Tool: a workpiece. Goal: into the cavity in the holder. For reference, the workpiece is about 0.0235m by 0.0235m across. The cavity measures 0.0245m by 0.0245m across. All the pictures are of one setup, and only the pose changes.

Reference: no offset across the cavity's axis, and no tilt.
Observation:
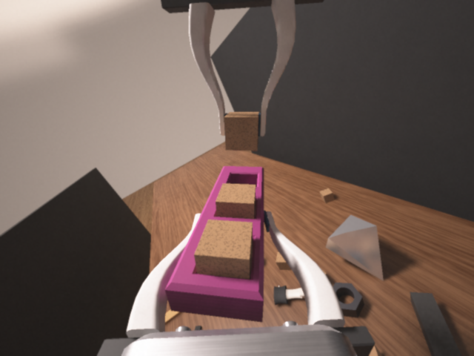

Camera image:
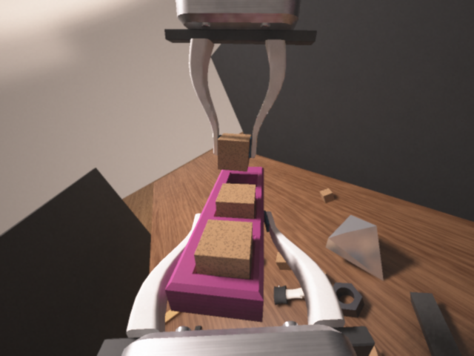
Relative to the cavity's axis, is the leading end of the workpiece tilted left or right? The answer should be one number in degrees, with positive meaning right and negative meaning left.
-3

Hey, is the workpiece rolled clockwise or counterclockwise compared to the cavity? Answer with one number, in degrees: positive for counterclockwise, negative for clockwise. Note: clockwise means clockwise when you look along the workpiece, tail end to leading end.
0

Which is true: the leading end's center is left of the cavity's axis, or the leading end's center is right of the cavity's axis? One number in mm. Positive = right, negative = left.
-7.3
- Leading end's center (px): (234, 165)
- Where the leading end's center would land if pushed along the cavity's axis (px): (234, 177)

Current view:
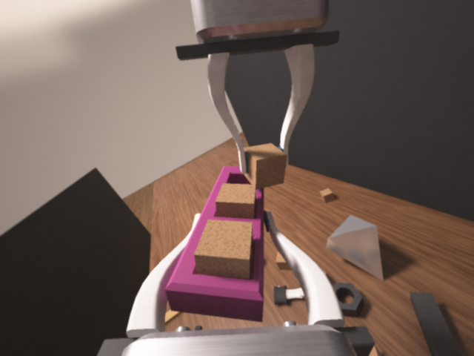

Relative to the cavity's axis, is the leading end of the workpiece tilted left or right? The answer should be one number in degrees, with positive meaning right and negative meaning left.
0

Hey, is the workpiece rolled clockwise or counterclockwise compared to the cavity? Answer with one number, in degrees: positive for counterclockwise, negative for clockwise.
+26

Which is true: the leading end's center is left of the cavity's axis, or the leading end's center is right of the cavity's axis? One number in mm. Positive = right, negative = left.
+16.5
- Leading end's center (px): (263, 178)
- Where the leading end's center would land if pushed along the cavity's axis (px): (262, 184)

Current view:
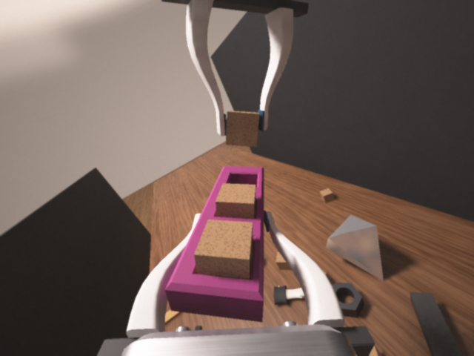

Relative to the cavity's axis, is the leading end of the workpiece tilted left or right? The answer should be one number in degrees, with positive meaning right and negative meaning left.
-5

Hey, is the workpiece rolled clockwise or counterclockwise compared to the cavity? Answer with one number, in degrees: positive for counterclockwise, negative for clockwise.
+2

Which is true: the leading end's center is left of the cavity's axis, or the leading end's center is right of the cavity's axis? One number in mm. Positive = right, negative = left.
-0.7
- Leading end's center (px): (241, 143)
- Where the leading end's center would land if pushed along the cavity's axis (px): (242, 175)

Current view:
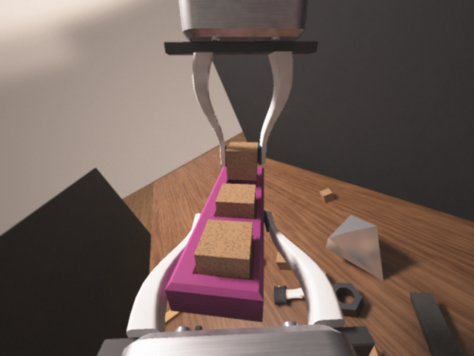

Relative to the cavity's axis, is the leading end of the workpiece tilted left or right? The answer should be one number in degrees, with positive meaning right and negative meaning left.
0

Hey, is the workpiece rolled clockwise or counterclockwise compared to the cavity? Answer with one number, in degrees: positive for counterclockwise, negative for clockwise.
0

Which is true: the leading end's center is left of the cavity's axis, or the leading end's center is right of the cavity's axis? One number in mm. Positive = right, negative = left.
0.0
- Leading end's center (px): (243, 173)
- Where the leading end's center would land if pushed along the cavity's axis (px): (243, 178)

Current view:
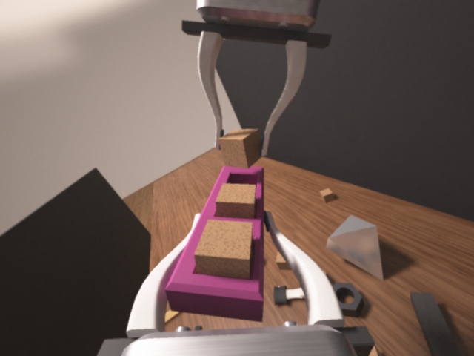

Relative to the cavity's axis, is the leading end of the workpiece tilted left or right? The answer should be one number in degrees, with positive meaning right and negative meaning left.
+10

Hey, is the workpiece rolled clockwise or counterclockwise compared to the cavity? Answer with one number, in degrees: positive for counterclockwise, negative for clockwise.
-28

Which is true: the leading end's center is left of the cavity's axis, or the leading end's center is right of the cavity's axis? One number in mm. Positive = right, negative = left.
+0.9
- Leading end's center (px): (244, 161)
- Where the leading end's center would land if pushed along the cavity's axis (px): (244, 175)

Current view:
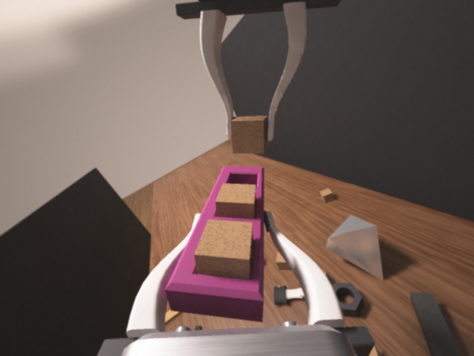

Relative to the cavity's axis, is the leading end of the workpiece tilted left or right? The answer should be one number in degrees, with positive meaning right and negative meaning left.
+2

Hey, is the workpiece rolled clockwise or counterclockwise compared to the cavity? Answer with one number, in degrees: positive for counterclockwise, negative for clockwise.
-7

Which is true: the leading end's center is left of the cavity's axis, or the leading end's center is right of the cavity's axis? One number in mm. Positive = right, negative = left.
+6.4
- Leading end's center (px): (250, 149)
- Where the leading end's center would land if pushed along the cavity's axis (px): (250, 178)

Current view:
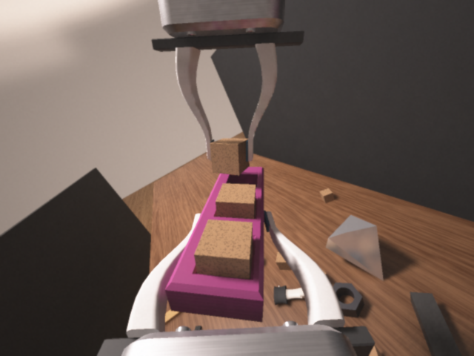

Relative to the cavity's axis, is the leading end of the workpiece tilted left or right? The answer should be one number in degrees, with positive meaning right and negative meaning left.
+1

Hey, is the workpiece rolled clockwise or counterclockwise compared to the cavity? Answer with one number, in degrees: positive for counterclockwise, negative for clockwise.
-16

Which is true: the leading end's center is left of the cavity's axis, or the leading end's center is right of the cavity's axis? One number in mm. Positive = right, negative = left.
-9.6
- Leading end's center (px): (231, 169)
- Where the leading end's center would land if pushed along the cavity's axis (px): (232, 178)
